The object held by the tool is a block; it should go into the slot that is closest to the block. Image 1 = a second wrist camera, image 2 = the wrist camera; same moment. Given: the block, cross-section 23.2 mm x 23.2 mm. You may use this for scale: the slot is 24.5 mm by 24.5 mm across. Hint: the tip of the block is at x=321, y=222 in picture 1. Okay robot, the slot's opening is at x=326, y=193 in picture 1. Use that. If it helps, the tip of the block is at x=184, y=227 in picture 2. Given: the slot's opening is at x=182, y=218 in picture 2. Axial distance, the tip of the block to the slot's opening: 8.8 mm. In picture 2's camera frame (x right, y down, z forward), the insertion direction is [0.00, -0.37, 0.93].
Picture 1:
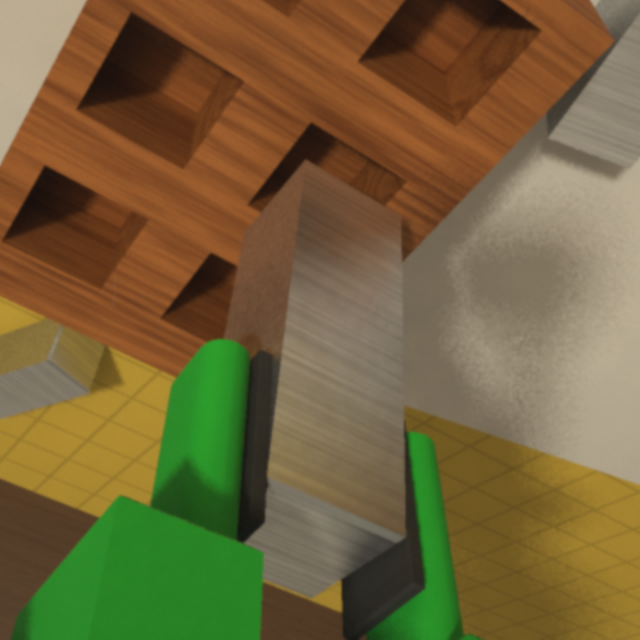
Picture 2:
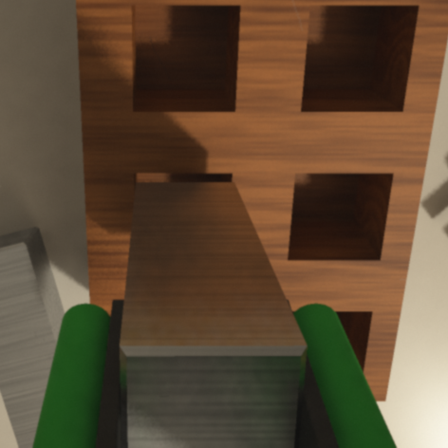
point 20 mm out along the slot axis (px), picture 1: x=325, y=250
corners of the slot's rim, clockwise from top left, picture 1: x=311, y=121, x=407, y=181, x=339, y=256, x=247, y=205
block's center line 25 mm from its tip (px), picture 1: x=313, y=307
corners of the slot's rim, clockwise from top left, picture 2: x=133, y=173, x=232, y=173, x=228, y=260, x=135, y=260
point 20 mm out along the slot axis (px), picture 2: x=186, y=254
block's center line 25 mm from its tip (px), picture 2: x=190, y=270
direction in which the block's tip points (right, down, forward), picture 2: [0.00, -0.30, 0.96]
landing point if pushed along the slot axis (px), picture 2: x=182, y=212
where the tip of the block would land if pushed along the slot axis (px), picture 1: x=321, y=198

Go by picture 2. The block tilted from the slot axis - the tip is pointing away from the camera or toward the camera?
away

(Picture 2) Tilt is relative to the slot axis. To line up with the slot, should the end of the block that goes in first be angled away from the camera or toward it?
toward

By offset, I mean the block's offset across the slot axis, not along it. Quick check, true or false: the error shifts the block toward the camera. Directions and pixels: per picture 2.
True

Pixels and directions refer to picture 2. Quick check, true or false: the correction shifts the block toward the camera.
False

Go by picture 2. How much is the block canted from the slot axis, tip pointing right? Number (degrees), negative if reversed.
-1

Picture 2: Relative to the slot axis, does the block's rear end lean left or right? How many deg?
1 degree right
